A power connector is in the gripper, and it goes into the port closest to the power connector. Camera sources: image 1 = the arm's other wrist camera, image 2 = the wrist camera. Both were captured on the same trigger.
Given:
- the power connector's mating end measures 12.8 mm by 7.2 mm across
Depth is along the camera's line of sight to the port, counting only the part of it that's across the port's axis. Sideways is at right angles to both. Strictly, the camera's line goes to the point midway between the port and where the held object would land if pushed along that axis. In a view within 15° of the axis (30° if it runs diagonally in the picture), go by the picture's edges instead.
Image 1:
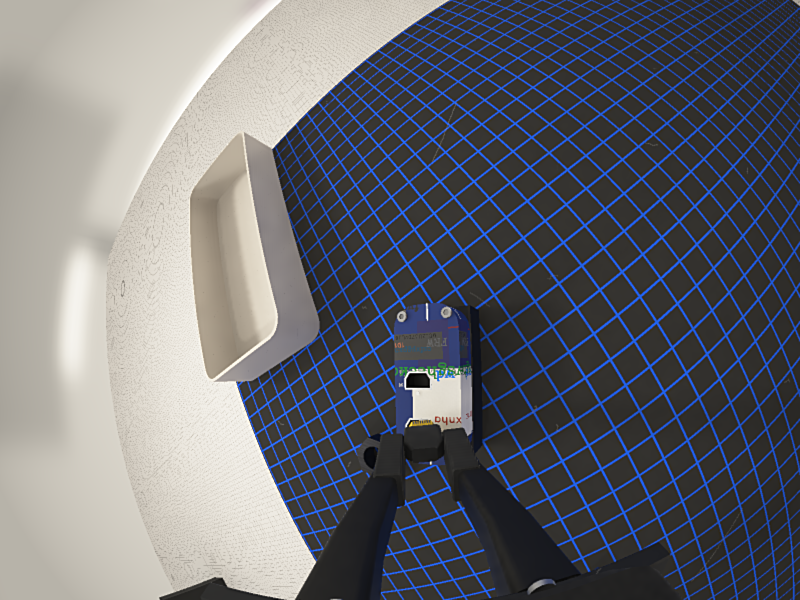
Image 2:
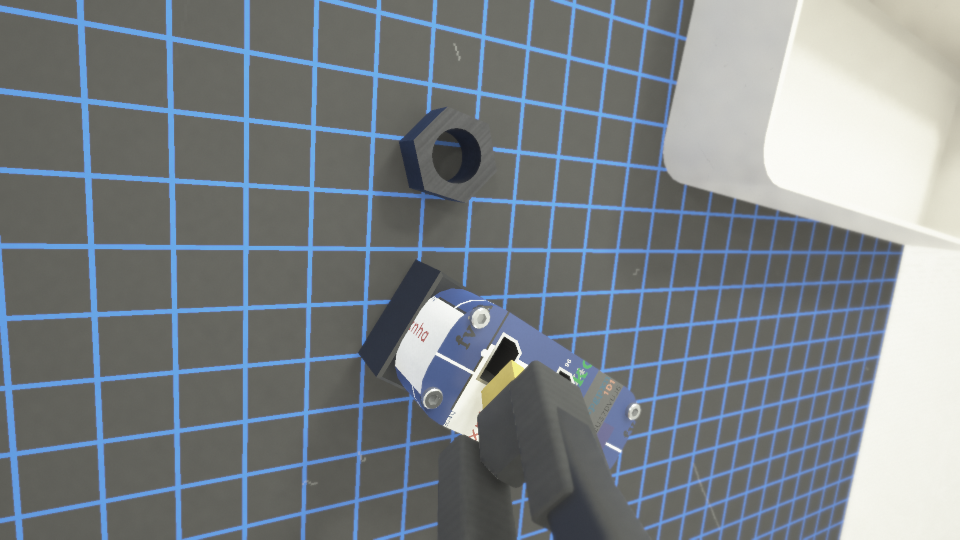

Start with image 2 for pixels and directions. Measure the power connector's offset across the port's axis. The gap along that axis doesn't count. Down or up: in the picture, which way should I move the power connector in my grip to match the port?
up

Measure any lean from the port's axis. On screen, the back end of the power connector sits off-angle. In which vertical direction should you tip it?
Up

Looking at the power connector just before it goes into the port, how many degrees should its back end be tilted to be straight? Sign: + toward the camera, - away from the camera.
-9.6°

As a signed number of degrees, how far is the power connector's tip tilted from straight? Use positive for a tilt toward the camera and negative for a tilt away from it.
-9.6°

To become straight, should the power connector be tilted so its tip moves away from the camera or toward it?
It should be tilted so its tip moves toward the camera.
